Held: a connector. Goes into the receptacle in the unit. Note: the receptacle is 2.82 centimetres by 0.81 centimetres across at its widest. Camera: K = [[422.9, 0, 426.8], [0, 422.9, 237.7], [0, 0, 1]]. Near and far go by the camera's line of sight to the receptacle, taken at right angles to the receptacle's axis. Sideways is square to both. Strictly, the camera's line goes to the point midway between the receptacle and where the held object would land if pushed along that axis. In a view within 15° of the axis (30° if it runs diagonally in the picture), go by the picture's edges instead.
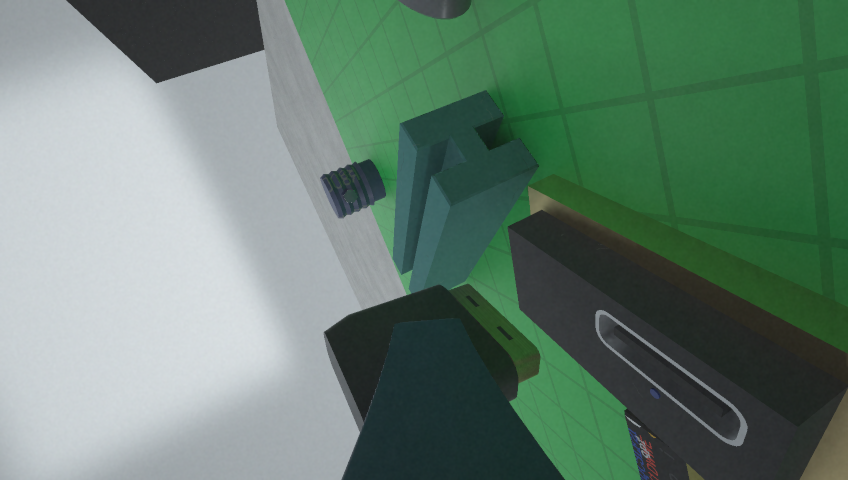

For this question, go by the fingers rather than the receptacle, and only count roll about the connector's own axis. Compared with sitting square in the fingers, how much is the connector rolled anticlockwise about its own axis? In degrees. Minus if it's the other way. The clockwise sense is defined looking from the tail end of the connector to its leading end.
0
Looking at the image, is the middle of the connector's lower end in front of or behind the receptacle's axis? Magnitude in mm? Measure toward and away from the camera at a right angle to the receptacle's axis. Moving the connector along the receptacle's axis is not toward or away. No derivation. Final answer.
14.7 mm behind
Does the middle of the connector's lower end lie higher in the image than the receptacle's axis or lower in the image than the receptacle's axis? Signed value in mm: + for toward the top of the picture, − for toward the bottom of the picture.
22.3
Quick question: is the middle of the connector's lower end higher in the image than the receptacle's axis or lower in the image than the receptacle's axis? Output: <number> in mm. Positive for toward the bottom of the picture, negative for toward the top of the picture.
-22.3
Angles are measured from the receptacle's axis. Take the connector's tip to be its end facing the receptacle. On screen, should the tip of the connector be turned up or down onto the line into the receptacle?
up
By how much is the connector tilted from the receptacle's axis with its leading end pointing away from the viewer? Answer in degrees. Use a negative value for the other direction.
11
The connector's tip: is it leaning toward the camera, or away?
away
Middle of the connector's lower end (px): (499, 324)
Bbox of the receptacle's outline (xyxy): [599, 309, 743, 446]
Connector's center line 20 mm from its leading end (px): (417, 357)
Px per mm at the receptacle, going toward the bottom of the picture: 6.4
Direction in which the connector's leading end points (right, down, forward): [0.89, -0.25, 0.38]
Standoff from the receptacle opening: 16.2 mm
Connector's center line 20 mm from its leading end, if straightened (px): (419, 369)
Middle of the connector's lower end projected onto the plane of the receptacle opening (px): (557, 291)
